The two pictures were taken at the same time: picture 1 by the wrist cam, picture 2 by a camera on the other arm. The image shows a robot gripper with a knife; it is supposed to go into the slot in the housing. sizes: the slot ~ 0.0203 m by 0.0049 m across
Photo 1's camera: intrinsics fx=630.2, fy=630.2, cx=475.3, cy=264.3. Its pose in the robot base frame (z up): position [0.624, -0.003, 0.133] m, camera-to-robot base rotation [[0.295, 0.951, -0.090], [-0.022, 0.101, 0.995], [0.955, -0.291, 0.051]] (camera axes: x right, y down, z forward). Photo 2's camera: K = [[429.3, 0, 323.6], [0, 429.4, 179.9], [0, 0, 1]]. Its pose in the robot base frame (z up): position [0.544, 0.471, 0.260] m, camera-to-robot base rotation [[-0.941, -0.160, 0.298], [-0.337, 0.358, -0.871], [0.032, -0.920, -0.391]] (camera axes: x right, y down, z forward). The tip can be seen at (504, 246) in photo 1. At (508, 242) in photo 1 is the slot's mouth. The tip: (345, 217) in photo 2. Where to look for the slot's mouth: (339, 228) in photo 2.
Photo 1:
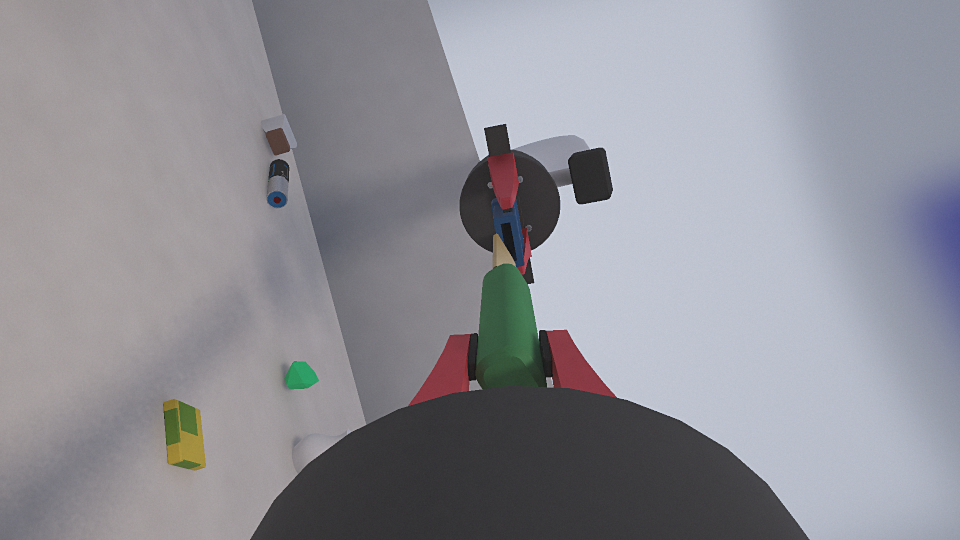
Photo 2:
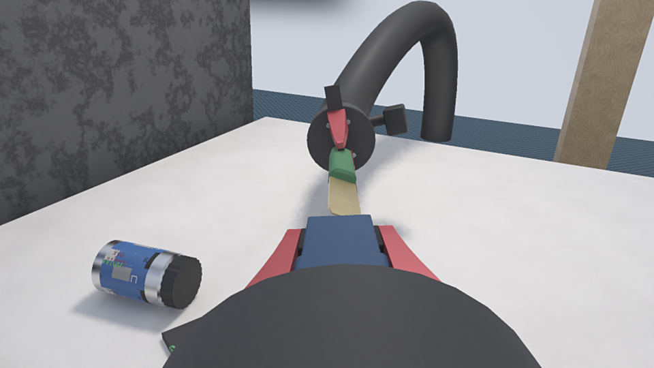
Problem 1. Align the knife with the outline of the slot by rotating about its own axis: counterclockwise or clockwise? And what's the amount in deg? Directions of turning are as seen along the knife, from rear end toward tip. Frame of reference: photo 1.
21° clockwise
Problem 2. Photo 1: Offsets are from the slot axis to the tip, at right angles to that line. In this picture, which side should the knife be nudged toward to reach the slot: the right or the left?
It should be nudged toward the right.
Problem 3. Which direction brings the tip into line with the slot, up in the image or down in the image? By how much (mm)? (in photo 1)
2.3 mm down
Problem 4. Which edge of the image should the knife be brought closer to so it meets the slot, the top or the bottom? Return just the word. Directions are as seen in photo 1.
bottom
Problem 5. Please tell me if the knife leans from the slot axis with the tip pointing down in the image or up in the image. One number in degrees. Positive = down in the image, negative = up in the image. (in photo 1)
0
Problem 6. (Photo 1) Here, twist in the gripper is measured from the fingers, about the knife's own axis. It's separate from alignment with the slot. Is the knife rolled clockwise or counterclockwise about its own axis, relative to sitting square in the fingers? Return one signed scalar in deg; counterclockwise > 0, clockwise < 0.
28
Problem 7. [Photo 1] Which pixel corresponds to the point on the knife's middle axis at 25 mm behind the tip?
(504, 258)
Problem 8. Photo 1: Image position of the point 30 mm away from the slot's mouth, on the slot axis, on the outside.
(509, 256)
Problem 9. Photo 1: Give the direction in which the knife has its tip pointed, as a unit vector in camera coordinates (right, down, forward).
[0.03, -0.24, 0.97]
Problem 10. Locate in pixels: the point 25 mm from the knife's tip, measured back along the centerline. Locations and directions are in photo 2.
(343, 202)
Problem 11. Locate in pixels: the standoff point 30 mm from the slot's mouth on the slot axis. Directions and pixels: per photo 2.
(338, 207)
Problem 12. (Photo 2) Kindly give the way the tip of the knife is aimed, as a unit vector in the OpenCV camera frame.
[-0.02, 0.25, -0.97]
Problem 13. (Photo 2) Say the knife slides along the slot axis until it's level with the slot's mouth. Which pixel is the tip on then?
(346, 232)
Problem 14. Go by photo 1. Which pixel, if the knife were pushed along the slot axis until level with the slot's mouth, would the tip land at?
(504, 237)
